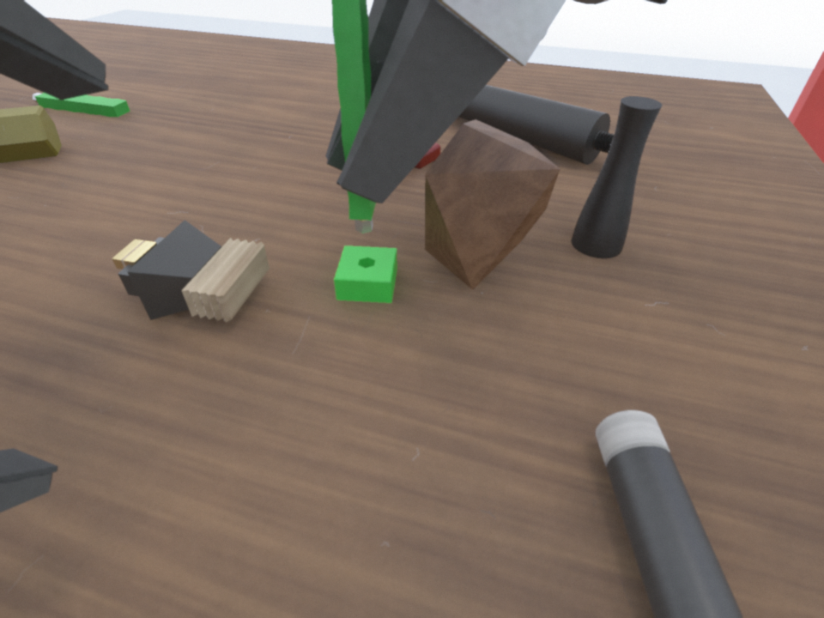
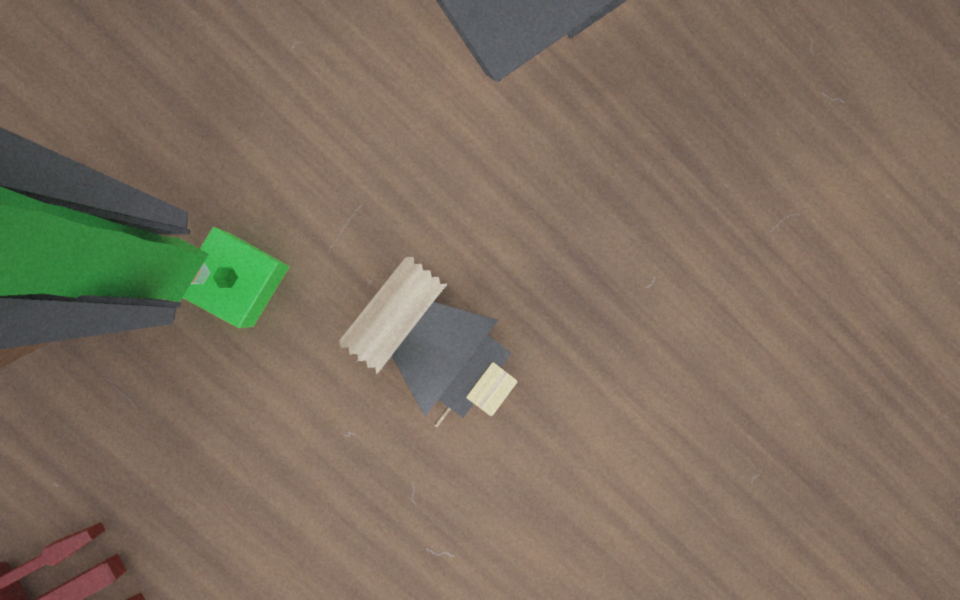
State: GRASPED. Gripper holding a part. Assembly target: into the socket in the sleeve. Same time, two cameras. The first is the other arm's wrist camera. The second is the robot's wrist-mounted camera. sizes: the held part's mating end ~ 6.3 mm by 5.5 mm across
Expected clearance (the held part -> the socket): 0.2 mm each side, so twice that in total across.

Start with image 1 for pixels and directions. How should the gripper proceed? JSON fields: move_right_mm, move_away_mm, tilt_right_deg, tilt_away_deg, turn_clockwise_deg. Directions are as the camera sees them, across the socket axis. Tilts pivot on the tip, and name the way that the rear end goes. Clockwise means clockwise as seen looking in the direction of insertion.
{"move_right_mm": 0.1, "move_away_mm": -0.1, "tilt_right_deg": 0, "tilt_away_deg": 0, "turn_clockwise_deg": 0}
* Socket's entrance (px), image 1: [366, 262]
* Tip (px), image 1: [364, 228]
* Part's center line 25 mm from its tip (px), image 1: [359, 157]
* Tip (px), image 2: [197, 272]
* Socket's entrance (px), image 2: [225, 277]
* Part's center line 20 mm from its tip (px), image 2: [139, 263]
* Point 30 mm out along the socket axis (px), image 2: [152, 265]
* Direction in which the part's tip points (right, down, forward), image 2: [-0.11, 0.03, 0.99]
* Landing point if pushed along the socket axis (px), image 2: [225, 277]
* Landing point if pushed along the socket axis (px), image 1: [366, 262]
